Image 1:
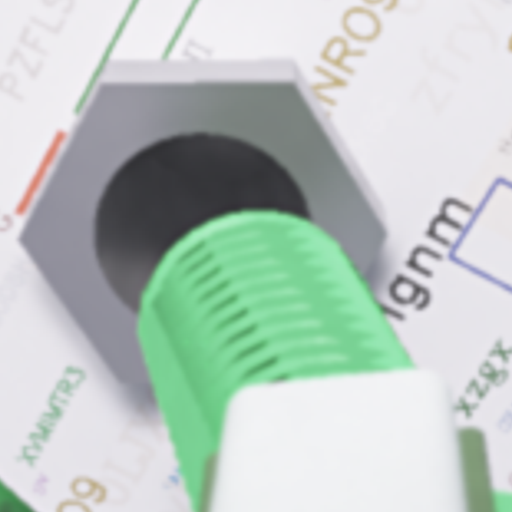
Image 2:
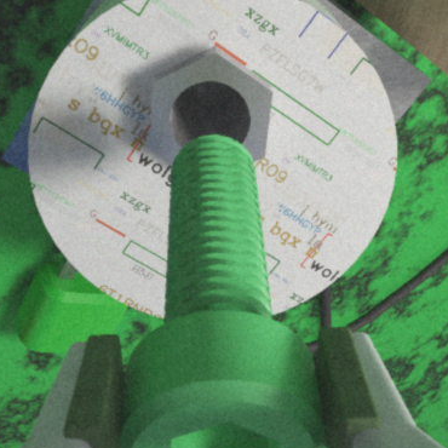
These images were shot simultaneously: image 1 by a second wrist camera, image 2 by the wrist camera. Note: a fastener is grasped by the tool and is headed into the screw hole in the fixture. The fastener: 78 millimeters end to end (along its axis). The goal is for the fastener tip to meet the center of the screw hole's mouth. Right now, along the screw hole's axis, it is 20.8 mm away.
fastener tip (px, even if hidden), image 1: (252, 316)
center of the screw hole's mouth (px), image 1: (203, 237)
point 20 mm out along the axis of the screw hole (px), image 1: (196, 323)
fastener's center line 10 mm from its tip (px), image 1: (273, 362)
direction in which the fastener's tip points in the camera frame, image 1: [-0.23, -0.42, 0.88]
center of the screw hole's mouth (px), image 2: (210, 121)
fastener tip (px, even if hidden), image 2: (213, 169)
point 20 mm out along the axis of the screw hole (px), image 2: (210, 148)
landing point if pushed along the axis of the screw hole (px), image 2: (212, 139)
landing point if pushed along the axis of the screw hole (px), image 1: (254, 227)
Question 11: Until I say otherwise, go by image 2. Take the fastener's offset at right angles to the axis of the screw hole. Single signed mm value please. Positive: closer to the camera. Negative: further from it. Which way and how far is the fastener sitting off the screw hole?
-4.9
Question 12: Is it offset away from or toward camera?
Away
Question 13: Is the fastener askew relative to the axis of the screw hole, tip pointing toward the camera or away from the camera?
toward
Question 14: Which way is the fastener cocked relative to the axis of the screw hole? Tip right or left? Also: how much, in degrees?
0°
